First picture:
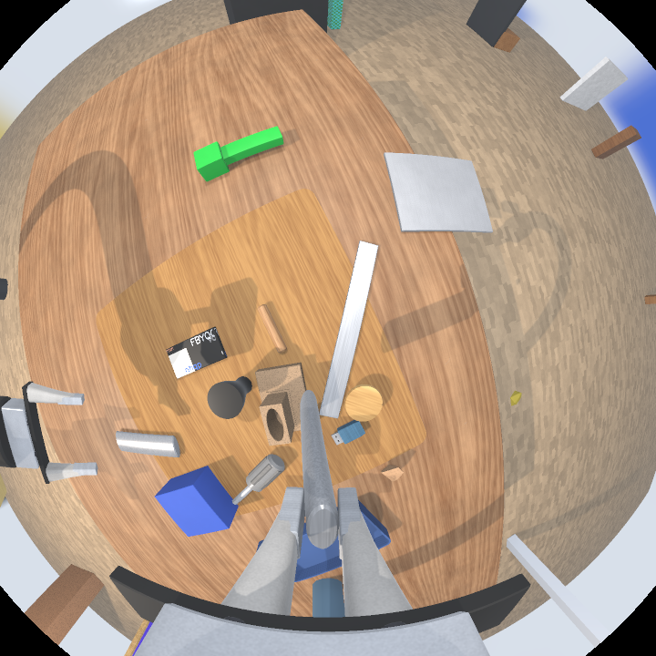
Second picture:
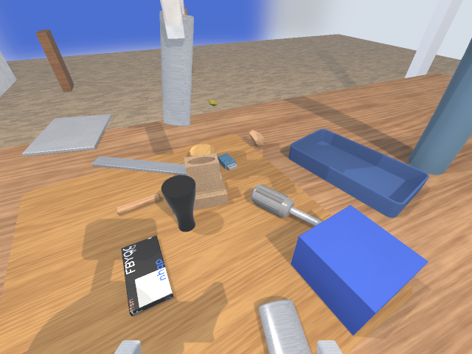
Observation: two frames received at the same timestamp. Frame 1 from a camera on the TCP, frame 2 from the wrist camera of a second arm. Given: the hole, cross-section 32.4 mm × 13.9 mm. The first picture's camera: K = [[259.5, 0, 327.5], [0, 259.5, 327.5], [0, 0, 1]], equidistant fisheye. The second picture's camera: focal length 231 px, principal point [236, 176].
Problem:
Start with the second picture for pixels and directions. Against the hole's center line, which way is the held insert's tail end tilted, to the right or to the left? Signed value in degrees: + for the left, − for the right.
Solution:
-9

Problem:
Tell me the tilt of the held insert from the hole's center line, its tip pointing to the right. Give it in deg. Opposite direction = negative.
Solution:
-9

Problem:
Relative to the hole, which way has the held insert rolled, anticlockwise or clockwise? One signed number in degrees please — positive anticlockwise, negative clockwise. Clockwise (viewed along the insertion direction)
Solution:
-10

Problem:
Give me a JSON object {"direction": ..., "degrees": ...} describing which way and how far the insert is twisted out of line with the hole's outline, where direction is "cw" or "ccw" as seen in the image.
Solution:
{"direction": "cw", "degrees": 10}

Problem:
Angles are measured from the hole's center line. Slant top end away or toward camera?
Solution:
toward

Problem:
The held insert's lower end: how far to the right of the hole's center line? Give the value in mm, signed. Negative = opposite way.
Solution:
-22.4

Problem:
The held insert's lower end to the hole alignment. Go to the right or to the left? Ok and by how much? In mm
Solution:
22.4 mm right

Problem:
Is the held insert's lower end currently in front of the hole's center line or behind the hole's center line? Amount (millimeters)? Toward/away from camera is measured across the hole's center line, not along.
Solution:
35.6 mm behind

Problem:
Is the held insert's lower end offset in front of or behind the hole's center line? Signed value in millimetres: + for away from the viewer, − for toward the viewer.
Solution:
35.6

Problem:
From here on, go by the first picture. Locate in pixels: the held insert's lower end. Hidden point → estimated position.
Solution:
[308, 408]

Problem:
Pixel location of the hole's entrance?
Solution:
[275, 425]

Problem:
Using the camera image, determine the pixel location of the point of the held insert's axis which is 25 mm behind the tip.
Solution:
[310, 425]

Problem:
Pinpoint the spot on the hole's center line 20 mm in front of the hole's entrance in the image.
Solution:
[271, 434]

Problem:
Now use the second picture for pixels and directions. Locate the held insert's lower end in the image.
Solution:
[176, 124]

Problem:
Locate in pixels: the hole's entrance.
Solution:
[201, 160]

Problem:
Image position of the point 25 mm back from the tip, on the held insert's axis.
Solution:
[176, 103]

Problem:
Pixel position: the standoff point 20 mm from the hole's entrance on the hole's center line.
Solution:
[199, 145]

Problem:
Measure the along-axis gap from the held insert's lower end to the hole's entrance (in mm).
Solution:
31.8

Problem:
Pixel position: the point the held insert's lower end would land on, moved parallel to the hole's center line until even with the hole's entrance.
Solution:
[180, 146]

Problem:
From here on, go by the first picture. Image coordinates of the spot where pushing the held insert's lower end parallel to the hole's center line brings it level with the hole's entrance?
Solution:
[310, 396]

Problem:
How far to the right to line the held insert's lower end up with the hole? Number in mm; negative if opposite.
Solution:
-22.3

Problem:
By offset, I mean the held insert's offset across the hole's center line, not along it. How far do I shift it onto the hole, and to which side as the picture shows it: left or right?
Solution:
22.3 mm to the left
